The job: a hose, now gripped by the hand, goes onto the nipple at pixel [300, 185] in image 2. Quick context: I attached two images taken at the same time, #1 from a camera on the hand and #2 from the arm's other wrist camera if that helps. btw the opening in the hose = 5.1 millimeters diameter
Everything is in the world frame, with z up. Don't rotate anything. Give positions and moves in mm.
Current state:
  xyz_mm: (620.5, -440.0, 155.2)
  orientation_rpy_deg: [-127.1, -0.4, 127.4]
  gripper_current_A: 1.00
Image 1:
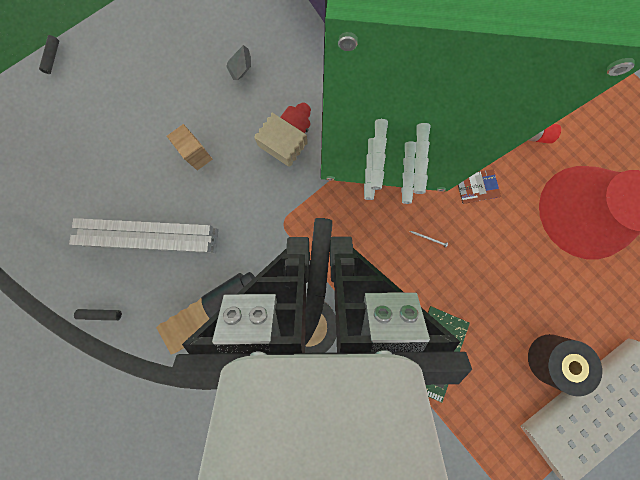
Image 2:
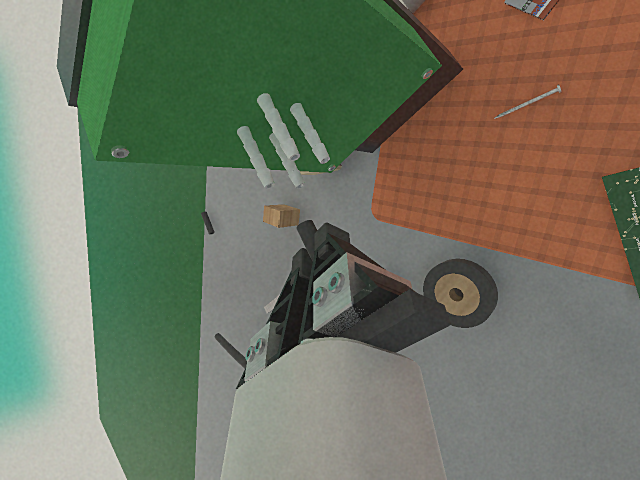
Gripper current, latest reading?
1.00 A
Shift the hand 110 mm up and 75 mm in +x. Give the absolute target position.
(695.5, -440.0, 265.2)
